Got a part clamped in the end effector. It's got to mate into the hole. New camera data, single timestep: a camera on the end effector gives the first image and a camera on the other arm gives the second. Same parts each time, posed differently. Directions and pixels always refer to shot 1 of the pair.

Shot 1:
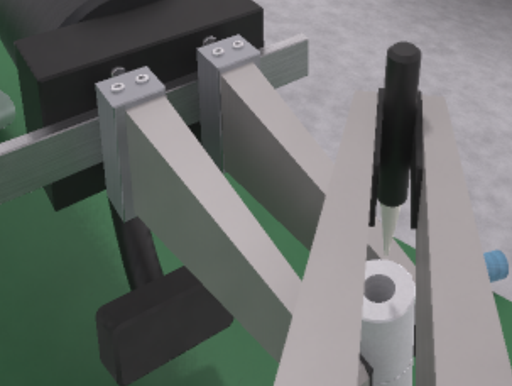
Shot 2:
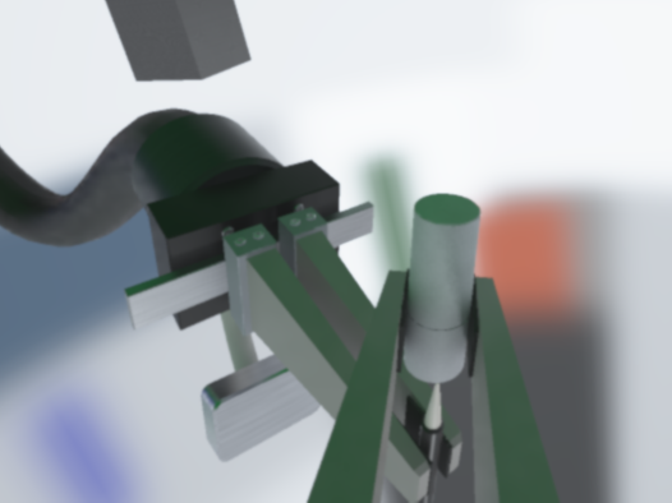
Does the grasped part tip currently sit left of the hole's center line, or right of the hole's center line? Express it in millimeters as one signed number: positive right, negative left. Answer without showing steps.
2
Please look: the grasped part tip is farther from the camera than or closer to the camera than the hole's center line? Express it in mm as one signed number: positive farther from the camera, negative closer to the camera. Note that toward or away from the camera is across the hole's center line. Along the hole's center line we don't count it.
1
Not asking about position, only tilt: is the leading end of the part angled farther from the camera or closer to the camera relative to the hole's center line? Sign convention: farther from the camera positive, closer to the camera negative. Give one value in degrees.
4.5
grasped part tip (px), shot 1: (386, 254)
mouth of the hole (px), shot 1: (378, 288)
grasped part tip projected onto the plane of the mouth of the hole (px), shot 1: (385, 285)
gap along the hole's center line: 9 mm

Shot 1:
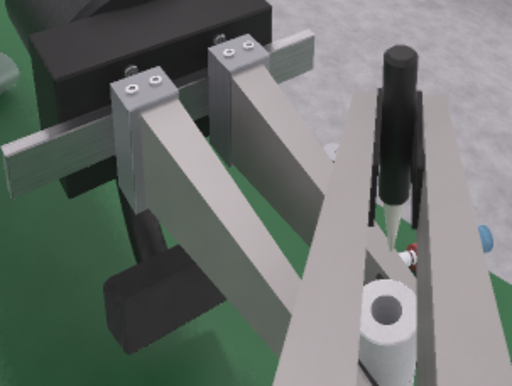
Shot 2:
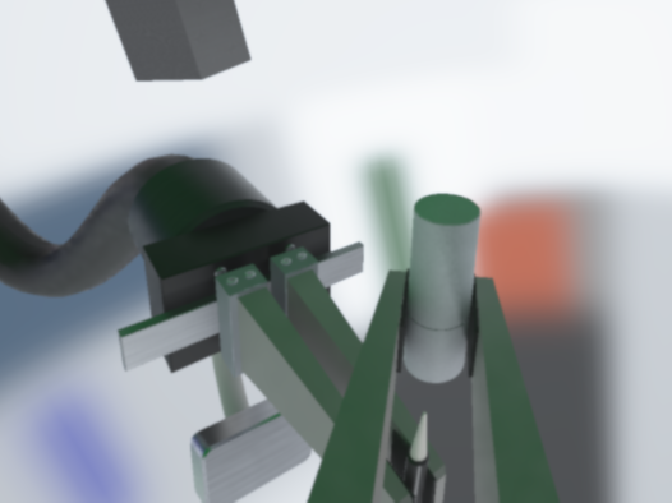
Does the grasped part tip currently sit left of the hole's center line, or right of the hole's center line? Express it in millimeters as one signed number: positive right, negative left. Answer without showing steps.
0
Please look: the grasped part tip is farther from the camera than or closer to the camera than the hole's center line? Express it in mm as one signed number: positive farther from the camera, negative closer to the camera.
-2
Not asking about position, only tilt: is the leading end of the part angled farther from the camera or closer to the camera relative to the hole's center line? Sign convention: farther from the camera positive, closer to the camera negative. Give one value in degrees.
2.6
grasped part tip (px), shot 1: (391, 249)
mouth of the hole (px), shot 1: (386, 309)
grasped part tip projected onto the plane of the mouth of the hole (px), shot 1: (385, 315)
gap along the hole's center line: 22 mm

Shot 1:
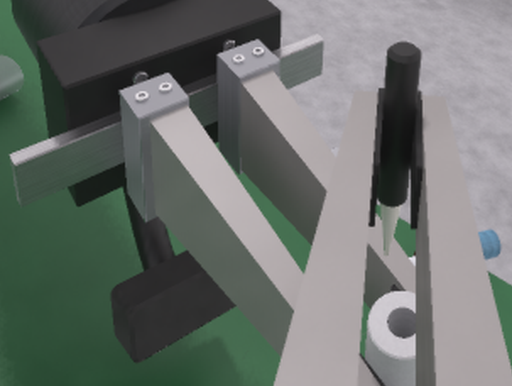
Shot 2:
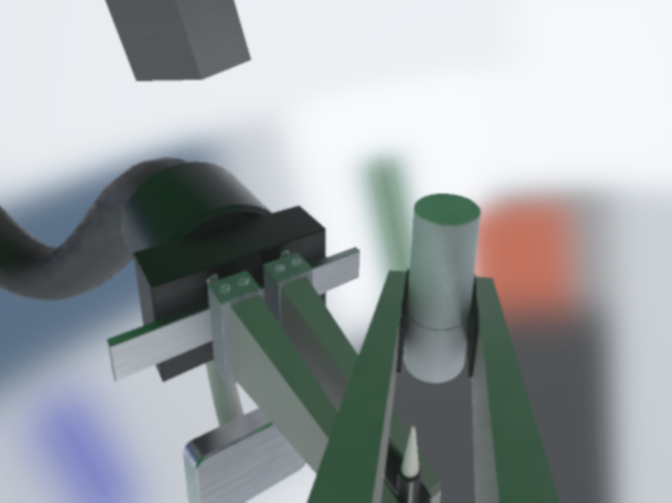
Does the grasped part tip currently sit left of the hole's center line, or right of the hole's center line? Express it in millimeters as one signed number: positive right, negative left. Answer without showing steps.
-6
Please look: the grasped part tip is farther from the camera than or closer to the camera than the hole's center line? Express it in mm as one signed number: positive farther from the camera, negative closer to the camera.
-1
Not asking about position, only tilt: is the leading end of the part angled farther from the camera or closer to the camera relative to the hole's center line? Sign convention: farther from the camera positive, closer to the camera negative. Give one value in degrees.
0.0
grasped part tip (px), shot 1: (386, 254)
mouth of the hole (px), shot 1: (403, 322)
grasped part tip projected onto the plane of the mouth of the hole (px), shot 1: (380, 322)
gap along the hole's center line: 22 mm

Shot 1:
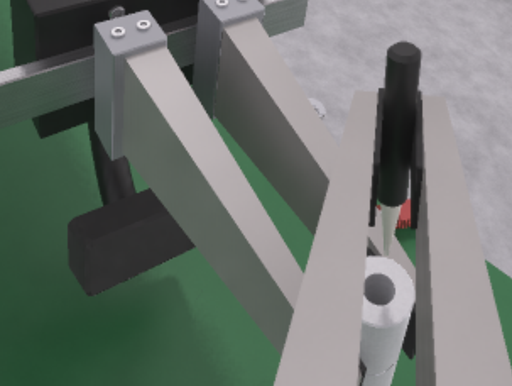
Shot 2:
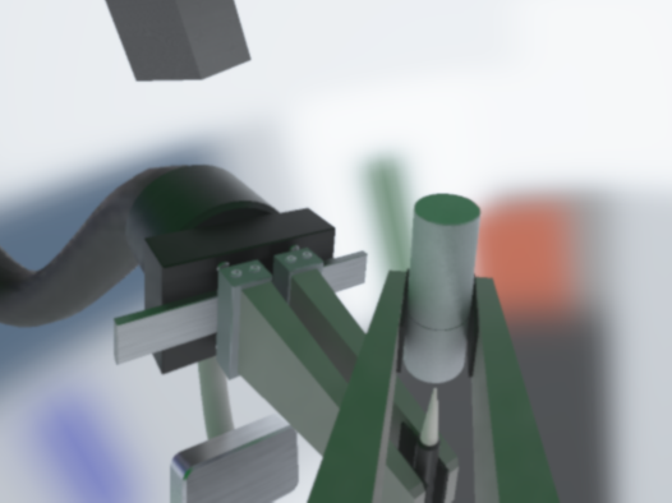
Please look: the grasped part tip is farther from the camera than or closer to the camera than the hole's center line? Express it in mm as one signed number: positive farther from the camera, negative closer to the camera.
2
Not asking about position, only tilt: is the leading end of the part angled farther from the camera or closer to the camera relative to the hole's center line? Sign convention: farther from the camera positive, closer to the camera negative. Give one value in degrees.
-2.4
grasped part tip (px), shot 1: (386, 254)
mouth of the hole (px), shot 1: (378, 289)
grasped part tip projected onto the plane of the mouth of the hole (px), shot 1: (379, 282)
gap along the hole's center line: 10 mm

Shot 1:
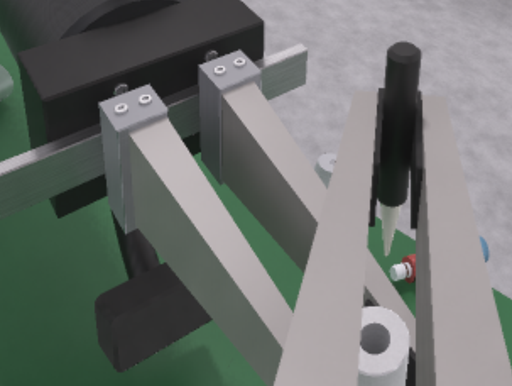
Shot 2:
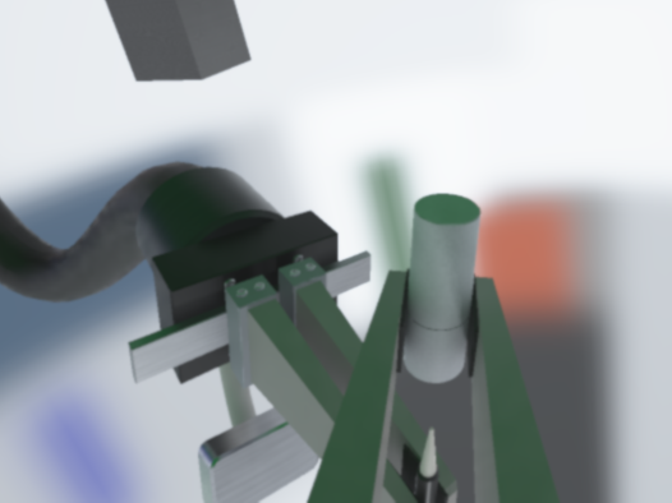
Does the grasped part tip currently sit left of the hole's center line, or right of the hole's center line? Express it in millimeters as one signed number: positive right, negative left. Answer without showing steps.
1
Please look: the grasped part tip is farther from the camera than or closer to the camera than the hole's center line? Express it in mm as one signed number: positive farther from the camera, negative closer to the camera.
1
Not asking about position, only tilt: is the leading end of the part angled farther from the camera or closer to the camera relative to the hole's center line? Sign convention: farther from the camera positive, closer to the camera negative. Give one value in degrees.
0.0
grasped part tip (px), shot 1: (386, 254)
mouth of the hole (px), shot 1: (374, 338)
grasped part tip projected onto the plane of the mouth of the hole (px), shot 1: (379, 336)
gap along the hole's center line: 27 mm

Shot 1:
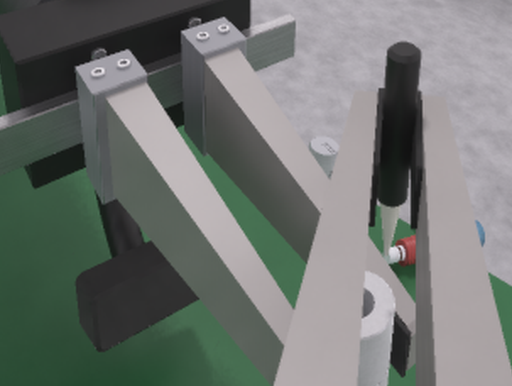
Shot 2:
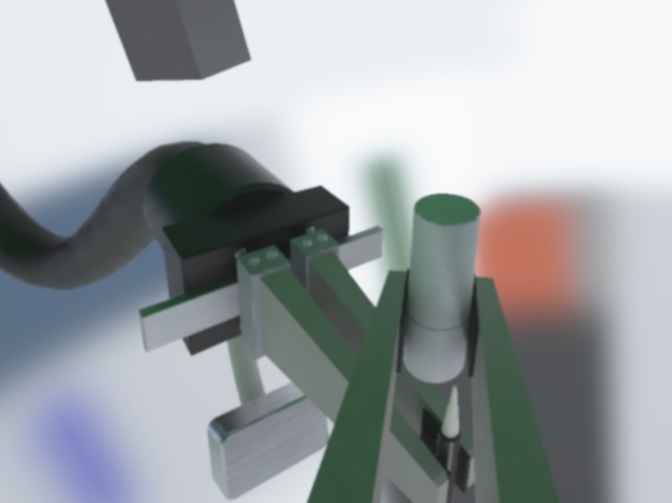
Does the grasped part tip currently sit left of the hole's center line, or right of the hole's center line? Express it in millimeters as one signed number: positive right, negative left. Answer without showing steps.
6
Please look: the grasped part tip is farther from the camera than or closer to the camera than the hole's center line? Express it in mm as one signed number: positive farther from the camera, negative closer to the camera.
4
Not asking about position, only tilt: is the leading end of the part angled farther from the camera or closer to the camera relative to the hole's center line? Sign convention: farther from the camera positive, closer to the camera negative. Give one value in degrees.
0.0
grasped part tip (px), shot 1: (386, 254)
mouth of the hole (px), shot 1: (357, 302)
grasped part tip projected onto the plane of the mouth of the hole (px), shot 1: (383, 288)
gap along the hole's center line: 11 mm
